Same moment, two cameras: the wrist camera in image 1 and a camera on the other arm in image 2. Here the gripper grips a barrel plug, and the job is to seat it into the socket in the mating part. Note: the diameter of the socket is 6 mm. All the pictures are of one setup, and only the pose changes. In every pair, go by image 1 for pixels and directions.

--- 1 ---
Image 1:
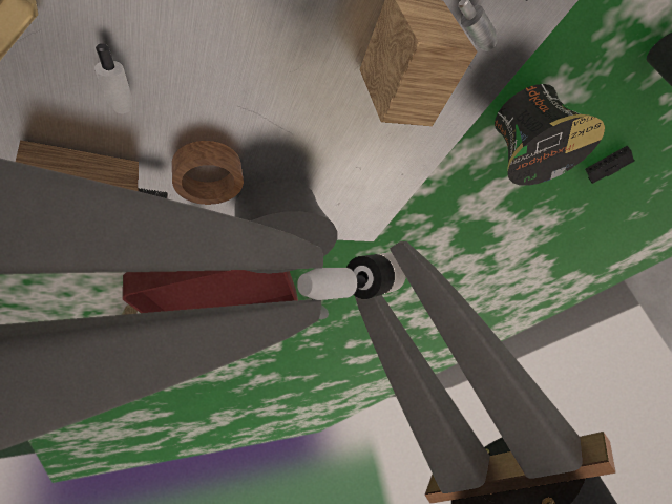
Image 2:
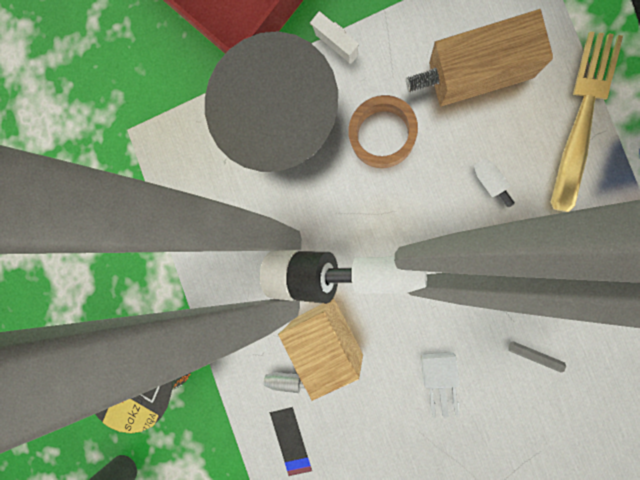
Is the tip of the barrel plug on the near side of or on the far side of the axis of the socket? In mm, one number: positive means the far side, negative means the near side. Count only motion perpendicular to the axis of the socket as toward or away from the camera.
0.4
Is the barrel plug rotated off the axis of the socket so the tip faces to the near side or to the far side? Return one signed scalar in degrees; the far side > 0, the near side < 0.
-5
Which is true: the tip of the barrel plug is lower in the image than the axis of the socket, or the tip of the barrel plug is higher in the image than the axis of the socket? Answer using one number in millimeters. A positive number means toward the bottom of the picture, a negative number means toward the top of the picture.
1.7
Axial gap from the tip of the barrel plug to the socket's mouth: 0.4 mm

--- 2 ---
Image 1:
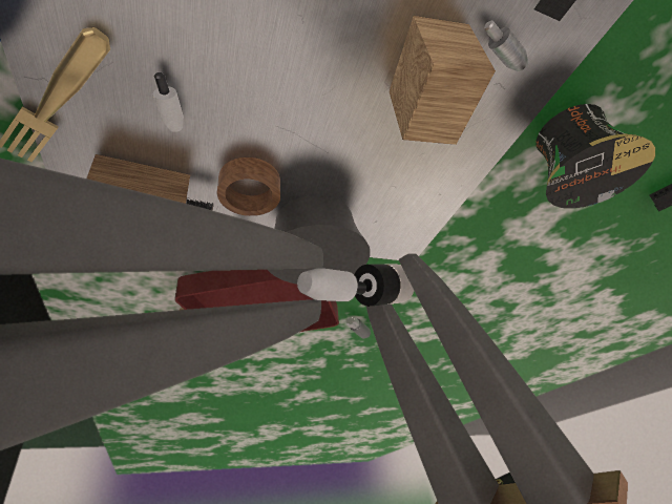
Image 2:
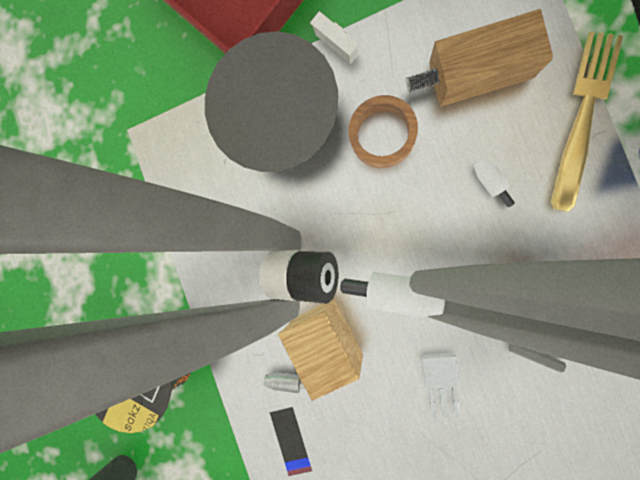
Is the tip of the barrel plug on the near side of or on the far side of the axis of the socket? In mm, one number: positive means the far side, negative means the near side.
-2.8
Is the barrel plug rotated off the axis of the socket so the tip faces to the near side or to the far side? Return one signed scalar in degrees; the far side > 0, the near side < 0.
3
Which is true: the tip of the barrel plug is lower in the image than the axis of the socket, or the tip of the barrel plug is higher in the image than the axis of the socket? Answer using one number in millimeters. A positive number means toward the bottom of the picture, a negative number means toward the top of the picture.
1.1
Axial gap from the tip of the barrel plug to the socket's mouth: 6.6 mm

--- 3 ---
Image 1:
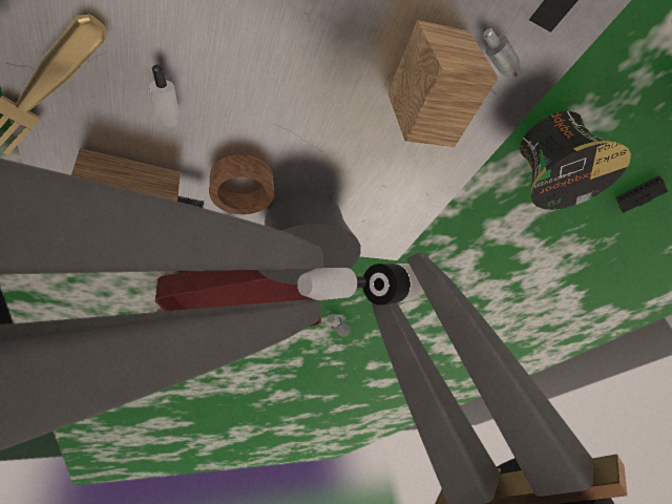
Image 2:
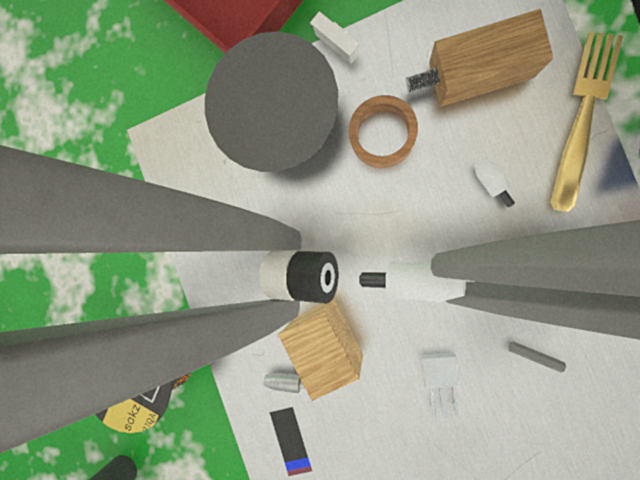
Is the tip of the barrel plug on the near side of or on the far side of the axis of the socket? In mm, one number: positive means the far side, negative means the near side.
0.5
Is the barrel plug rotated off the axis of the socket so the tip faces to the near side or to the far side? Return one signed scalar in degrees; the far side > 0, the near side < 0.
-2
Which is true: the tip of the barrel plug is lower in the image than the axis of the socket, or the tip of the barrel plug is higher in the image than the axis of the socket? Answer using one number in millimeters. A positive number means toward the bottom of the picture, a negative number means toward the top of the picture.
-1.7
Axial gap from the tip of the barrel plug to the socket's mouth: 12.0 mm

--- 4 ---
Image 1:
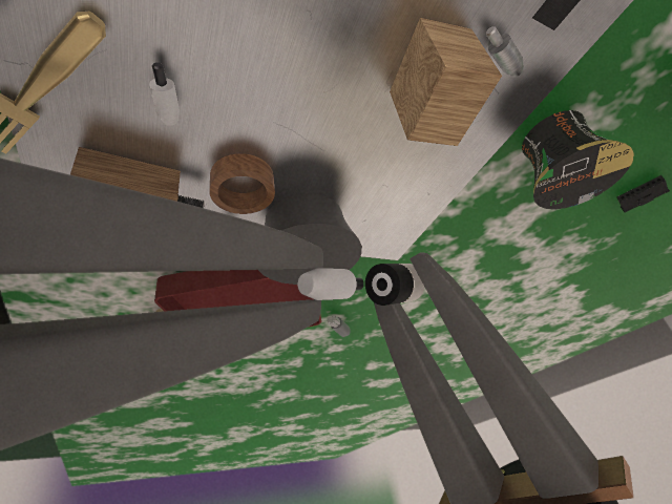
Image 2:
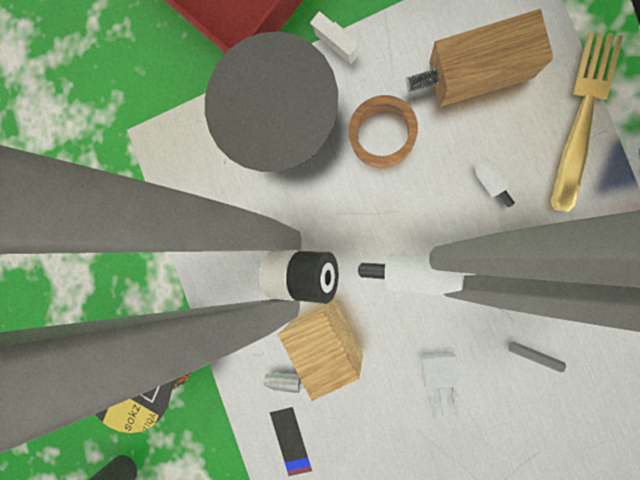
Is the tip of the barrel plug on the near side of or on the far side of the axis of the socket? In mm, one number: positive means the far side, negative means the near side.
3.9
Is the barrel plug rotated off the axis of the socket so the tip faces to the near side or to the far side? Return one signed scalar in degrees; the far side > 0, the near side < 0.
1
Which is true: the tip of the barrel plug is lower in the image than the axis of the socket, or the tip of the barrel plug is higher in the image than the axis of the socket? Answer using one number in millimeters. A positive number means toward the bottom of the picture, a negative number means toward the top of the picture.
-1.0
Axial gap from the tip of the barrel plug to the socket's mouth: 11.3 mm

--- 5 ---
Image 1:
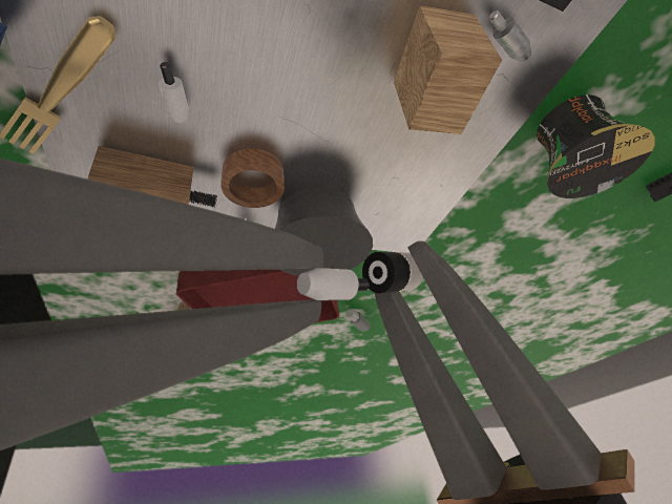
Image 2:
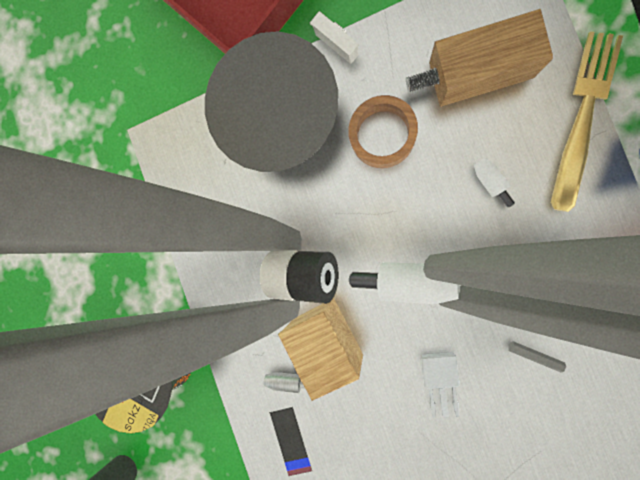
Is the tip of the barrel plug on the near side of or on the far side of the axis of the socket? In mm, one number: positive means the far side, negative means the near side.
-1.7
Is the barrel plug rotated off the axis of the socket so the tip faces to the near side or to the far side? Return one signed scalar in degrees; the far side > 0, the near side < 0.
-2
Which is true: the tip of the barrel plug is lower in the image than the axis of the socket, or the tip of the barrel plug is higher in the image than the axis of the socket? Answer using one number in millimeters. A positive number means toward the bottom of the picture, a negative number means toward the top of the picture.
5.2
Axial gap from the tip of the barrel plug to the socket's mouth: 11.2 mm

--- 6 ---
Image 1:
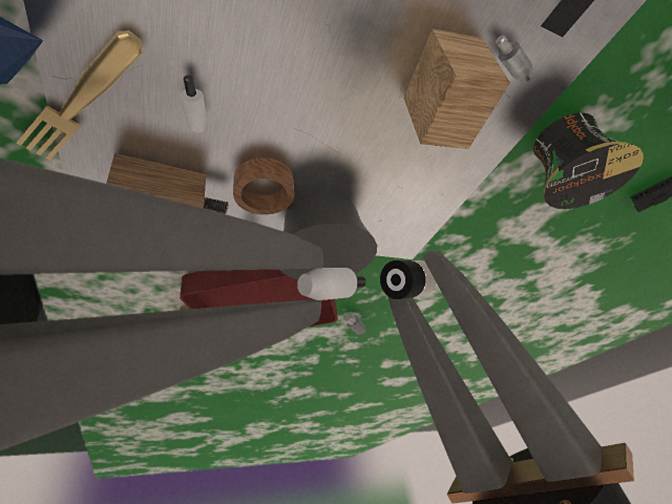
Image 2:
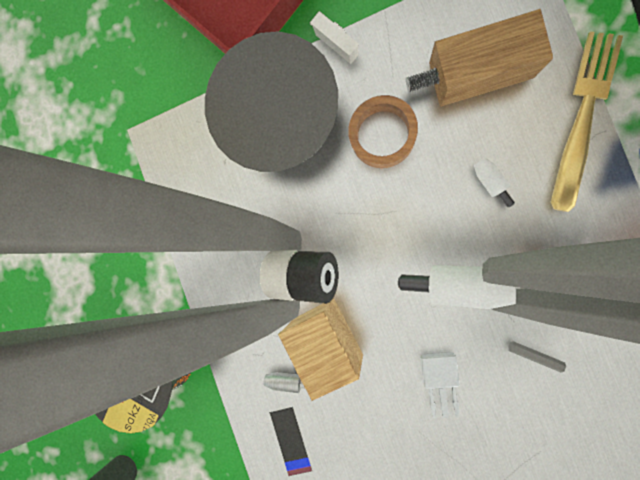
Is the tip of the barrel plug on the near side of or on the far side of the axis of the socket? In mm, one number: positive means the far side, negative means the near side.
0.0
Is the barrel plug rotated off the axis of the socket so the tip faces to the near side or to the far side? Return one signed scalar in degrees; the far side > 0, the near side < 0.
0
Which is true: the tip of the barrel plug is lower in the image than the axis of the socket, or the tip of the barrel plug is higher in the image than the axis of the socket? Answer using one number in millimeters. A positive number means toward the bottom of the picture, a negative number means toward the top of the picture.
0.0
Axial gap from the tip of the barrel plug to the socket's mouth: 26.4 mm
